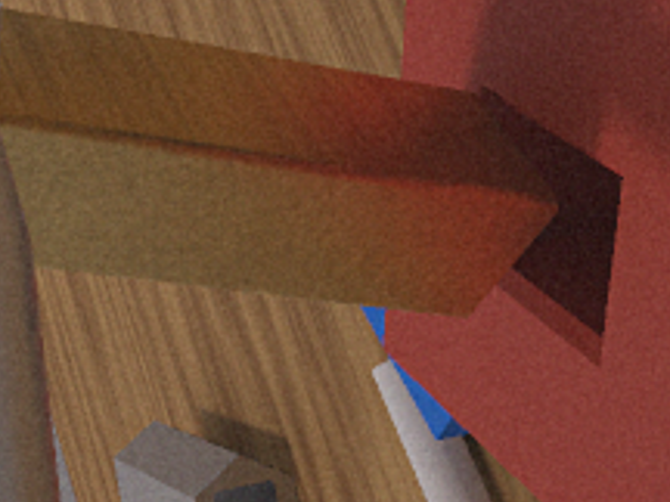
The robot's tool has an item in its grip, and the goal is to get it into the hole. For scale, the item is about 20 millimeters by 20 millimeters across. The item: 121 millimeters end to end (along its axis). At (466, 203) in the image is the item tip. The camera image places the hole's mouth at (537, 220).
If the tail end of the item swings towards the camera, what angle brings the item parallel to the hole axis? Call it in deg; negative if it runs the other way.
-14
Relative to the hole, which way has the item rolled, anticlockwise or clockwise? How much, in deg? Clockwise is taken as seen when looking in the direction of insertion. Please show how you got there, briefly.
Across its tip, its midline runs from (421, 260) to (514, 142)
Matched to the hole, that would run from (436, 276) to (498, 127)
So it's rolled about 18° clockwise
So: Clockwise, 18°
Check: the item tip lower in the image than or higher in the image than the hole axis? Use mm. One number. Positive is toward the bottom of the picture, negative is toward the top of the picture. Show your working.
Tip at (466, 203), hole at (537, 220)
Gap along the axis ≈ 5.3 mm
Pushed straight in, it lands at (506, 196)
Its miss has a component of 29.5 px toward the top of the picture
Scale that way ≈ 8.69 px/mm
Offset = 29.5 / 8.69 = 3.4 mm
So: -3.4
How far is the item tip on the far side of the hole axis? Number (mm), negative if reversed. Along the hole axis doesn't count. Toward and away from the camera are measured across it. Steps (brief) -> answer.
Tip at (466, 203), hole at (537, 220)
Gap along the axis ≈ 5.3 mm
Pushed straight in, it lands at (506, 196)
Its miss has a component of 23.3 px further from the camera
Scale that way ≈ 5.02 px/mm
Offset = 23.3 / 5.02 = 4.6 mm
So: 4.6
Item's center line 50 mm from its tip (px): (109, 150)
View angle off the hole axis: 56°
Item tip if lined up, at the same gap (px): (496, 227)
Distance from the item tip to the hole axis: 5.7 mm
